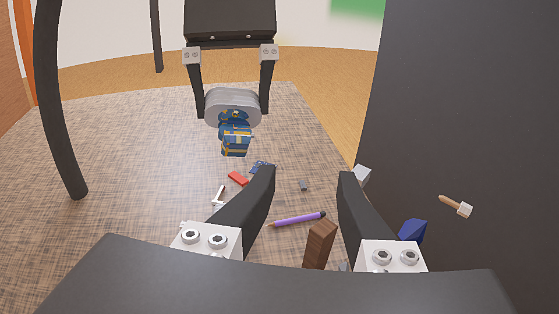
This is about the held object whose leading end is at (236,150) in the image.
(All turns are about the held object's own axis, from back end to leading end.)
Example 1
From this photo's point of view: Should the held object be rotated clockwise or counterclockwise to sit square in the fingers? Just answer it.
counterclockwise
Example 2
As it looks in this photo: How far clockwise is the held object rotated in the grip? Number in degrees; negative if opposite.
10
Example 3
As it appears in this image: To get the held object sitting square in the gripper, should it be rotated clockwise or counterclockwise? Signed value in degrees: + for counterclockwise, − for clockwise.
10
